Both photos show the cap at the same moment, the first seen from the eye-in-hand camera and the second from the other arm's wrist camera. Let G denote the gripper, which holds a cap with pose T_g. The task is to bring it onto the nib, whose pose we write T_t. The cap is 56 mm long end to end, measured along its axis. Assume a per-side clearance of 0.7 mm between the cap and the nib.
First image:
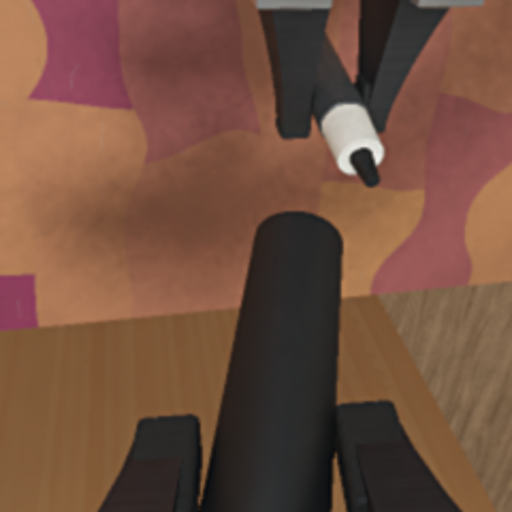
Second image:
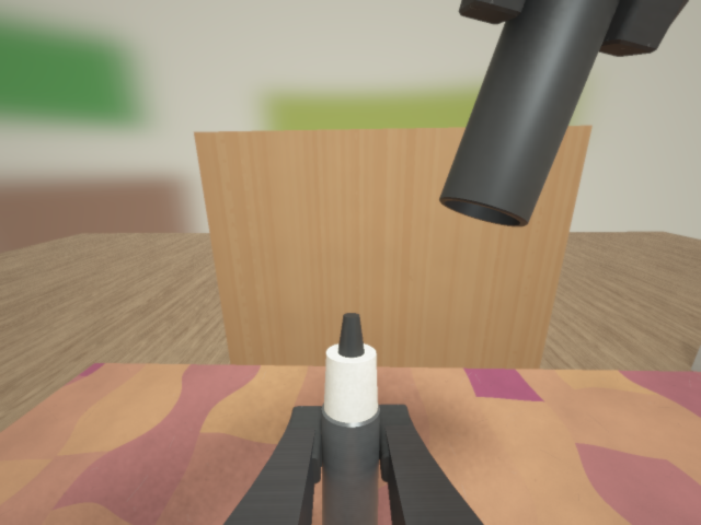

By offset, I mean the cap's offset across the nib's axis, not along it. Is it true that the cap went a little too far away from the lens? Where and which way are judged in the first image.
No

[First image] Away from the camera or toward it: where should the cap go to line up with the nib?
Away from it

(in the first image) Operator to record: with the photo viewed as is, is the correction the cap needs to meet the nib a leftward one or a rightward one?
Rightward

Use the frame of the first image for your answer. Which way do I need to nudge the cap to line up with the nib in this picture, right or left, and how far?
Right, 19.2 mm

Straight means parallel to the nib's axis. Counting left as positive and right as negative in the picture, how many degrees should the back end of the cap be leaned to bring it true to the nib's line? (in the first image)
-17.1°

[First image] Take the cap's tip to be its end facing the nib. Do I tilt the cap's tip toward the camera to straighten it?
Yes.

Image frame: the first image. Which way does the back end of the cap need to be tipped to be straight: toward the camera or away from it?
The back end needs to be tipped away from the camera.
